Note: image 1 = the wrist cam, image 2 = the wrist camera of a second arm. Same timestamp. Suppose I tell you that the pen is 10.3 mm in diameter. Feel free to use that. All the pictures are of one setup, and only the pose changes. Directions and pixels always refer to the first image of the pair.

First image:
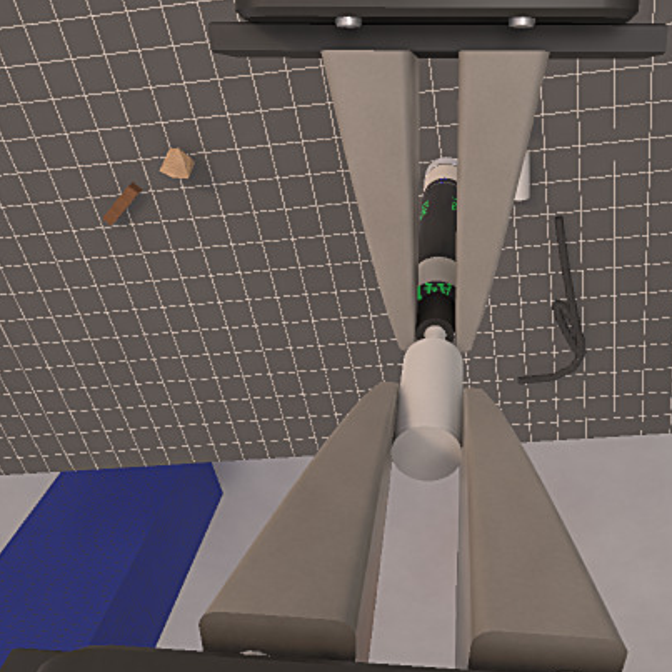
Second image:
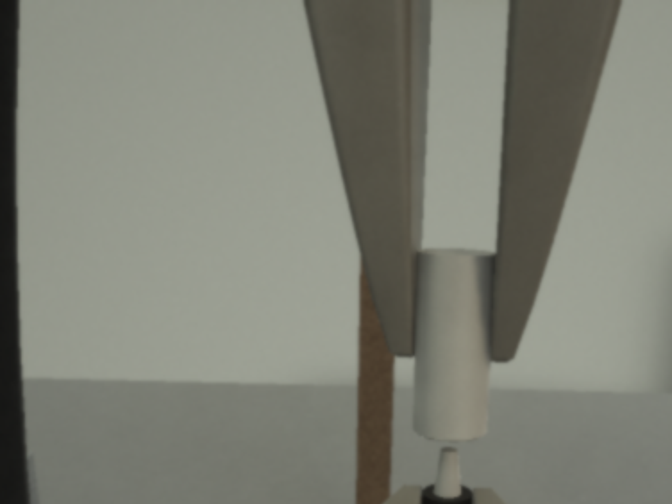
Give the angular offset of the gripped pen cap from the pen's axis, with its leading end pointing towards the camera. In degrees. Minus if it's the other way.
0

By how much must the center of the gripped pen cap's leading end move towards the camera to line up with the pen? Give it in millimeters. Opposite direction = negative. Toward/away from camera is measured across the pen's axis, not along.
0.0

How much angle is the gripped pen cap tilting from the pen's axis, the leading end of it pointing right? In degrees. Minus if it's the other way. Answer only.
0

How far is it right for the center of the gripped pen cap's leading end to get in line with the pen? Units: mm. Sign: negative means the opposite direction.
0.0

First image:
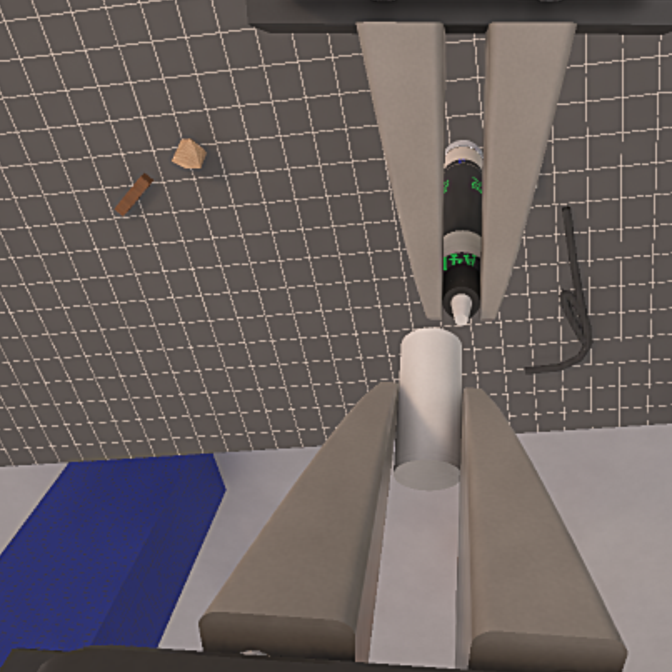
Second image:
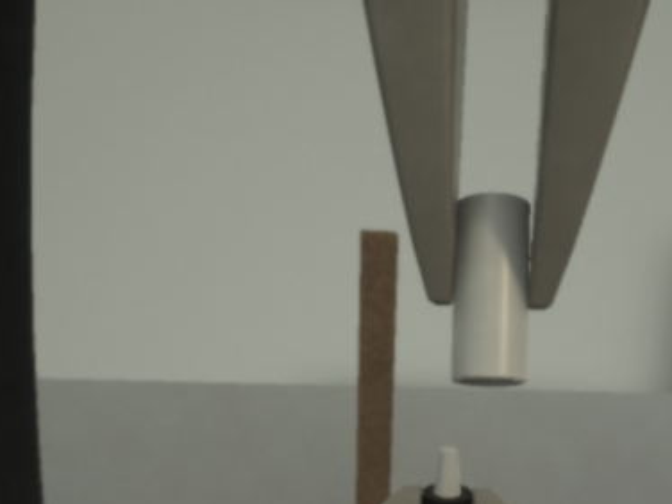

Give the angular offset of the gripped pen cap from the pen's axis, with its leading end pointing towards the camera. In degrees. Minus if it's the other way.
21

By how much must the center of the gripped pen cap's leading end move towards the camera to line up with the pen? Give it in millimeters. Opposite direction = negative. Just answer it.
-0.7

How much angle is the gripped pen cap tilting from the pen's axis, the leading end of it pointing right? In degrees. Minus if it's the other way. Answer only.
-1

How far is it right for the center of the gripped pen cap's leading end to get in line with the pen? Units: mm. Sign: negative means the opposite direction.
6.5
